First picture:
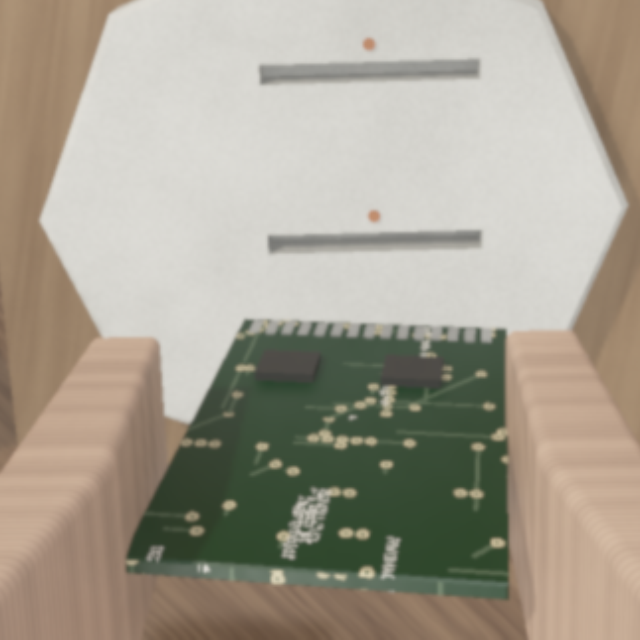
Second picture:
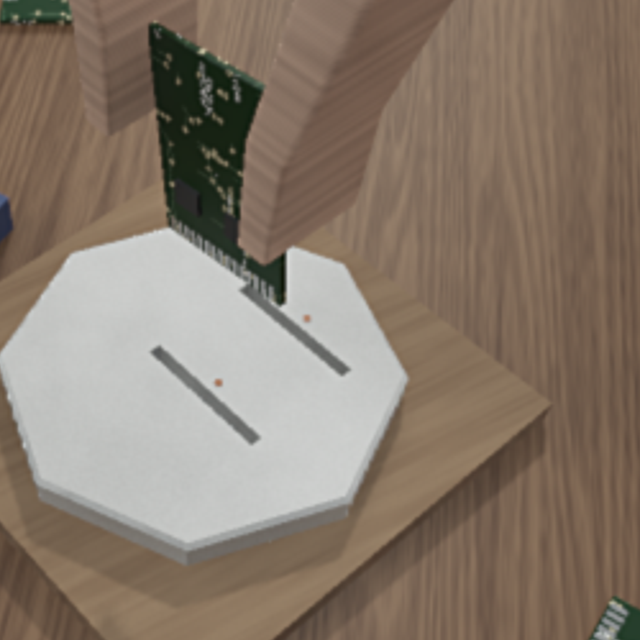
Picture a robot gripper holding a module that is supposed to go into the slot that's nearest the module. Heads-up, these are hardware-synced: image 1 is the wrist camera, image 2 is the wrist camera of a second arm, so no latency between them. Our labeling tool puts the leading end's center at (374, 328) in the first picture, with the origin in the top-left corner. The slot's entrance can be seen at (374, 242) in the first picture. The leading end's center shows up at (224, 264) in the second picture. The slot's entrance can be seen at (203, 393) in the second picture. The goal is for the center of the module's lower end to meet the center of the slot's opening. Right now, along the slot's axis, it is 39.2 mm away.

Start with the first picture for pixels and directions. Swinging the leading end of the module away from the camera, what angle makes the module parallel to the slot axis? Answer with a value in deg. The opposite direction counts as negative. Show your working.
Leading end at (374, 328)
30 mm back along its center line: (338, 469)
If it were straight, that would be at (376, 471)
The difference has a component of 1.0 px closer to the camera
At about 9.34 px/mm, that's 1.0 / 9.34 = 0.1 mm
Its back end leans asin(0.1 / 30) = 0° that way
Answer: 0

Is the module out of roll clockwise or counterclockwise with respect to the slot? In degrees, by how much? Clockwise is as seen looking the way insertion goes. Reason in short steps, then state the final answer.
Across its leading end, its midline runs from (245, 323) to (507, 333)
Matched to the slot, that would run from (245, 324) to (507, 332)
So it's rolled about 1° clockwise
Answer: 1 degree clockwise

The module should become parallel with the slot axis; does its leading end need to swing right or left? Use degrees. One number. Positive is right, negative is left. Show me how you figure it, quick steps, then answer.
Leading end at (374, 328)
30 mm back along its center line: (338, 469)
If it were straight, that would be at (376, 471)
The difference has a component of 37.6 px left
At about 10.39 px/mm, that's 37.6 / 10.39 = 3.6 mm
Its back end leans asin(3.6 / 30) = 7° that way, so its leading end points right
Answer: -7

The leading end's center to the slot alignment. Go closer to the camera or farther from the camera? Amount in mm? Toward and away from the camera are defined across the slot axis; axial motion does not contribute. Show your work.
The first picture: leading end at (374, 328), slot at (374, 242)
The second picture: leading end at (224, 264), slot at (203, 393)
Let g be the gap along the axis, d the offset away from the first picture's camera, and s the offset to the right in the first picture
s ≈ -0.3 mm
In the first picture it looks 10.5 mm out along the axis: 0.37 g + 0.93 d = 10.5
In the second picture it looks 25.3 mm out along the axis: 0.58 g - 0.56 d - 0.6 s = 25.3
Solving: g = 39.2 mm, d = -4.3 mm
Answer: 4.3 mm farther
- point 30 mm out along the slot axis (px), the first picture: (376, 328)
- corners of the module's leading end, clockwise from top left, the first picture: (244, 317), (507, 327), (507, 339), (245, 329)
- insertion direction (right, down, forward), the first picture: [0.01, -0.21, 0.98]
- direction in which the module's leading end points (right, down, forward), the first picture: [0.13, -0.20, 0.97]
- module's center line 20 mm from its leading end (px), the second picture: (220, 182)
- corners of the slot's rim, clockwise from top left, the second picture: (148, 351), (159, 344), (262, 437), (251, 446)
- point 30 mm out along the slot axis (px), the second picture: (207, 307)
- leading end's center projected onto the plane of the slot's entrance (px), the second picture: (218, 382)
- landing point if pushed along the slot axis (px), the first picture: (372, 214)

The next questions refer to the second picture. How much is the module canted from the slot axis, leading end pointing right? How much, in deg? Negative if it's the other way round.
+5

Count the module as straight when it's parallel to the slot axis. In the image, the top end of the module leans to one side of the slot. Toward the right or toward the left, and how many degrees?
Toward the left, 5°
